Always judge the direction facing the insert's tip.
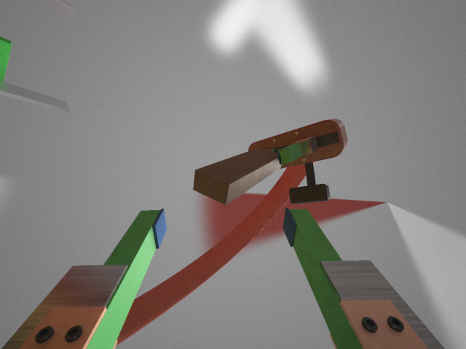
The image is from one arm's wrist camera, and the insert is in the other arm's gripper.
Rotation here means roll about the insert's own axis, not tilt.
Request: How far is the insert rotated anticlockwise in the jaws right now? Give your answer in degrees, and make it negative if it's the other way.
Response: -31
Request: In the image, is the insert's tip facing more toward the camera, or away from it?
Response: Toward
